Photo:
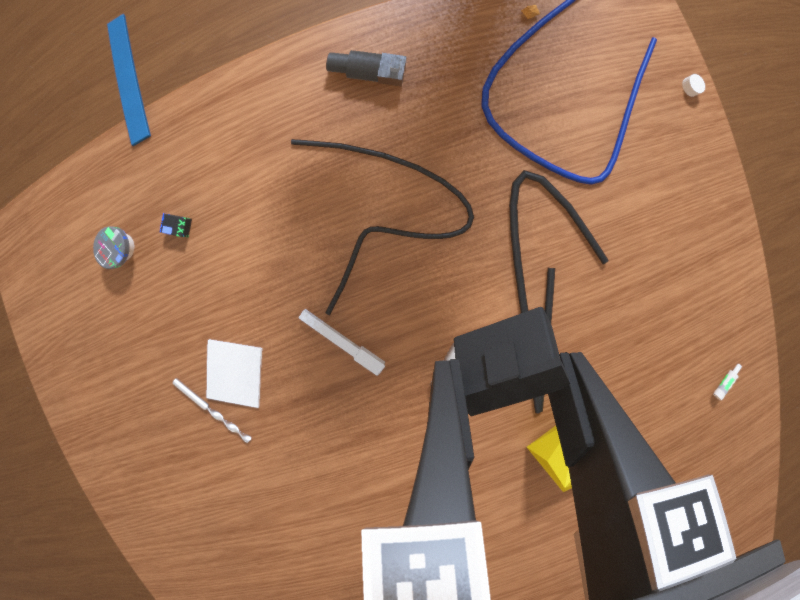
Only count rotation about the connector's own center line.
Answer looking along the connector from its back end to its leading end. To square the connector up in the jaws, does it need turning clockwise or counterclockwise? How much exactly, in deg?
Clockwise, 32°
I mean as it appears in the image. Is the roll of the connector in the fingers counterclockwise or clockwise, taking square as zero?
Counterclockwise
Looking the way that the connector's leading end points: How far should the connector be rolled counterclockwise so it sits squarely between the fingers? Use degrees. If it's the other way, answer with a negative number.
-32
